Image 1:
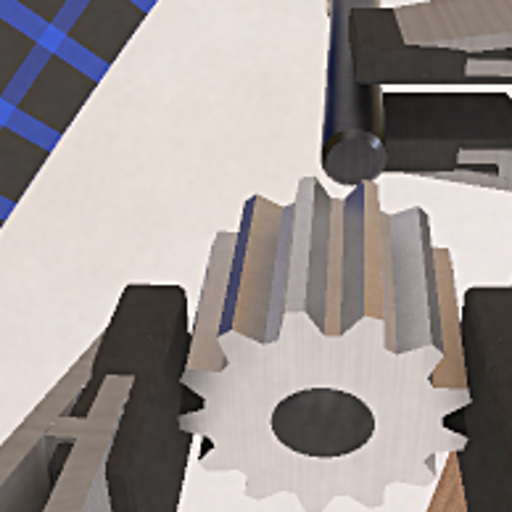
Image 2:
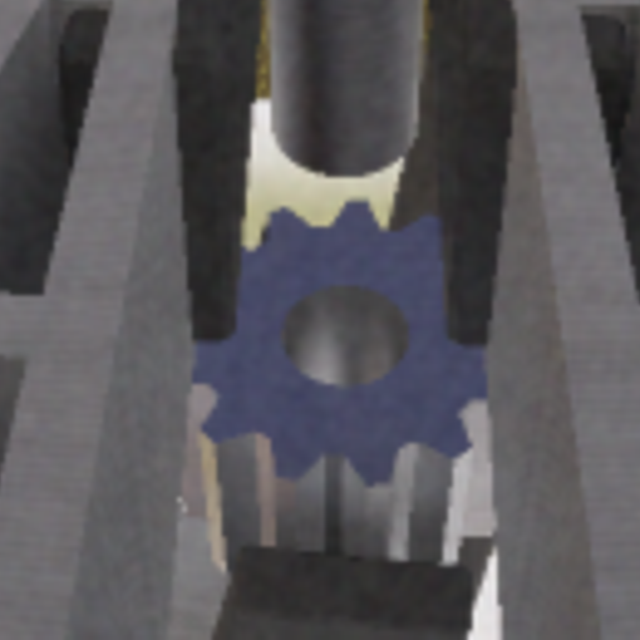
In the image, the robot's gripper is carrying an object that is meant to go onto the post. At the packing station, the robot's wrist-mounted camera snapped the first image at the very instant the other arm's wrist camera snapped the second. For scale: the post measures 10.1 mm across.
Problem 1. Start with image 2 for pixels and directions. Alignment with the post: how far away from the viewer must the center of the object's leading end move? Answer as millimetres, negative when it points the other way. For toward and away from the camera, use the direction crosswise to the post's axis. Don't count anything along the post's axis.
-2.7
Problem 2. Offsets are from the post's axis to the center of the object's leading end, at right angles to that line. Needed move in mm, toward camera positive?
2.7 mm
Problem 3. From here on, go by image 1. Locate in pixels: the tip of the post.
(353, 162)
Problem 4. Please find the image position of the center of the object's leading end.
(329, 281)
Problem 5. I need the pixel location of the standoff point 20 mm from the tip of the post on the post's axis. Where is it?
(352, 238)
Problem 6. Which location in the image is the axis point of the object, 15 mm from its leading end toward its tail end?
(325, 365)
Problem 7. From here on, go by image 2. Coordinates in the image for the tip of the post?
(344, 134)
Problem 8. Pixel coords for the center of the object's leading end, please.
(345, 334)
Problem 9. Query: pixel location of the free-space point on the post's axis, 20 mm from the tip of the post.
(340, 300)
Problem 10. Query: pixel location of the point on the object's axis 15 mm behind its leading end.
(343, 426)
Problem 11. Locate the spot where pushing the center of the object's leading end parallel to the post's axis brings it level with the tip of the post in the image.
(350, 106)
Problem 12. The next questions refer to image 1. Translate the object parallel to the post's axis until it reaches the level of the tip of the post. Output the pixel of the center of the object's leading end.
(335, 164)
